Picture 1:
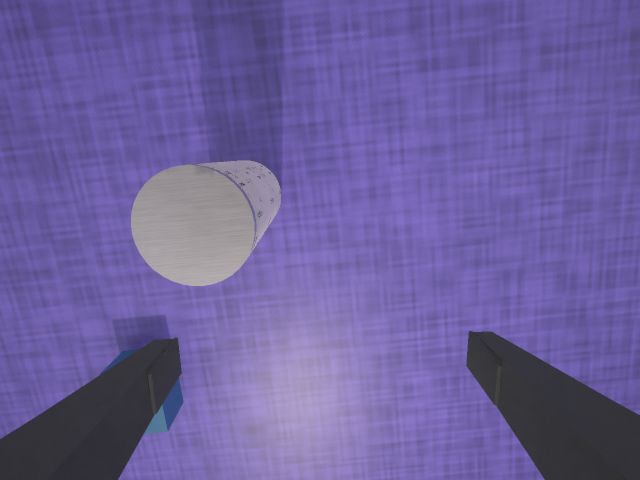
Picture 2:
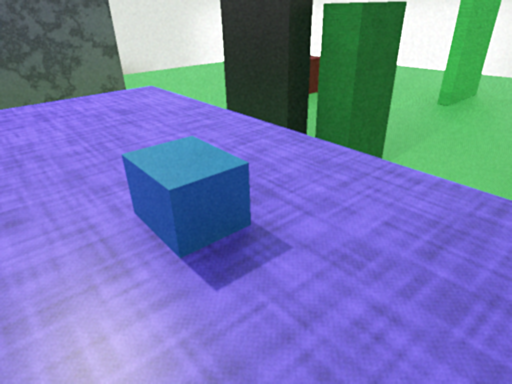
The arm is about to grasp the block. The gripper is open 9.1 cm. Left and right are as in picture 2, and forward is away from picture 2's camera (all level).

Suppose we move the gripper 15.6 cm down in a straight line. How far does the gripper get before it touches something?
About 5.2 cm
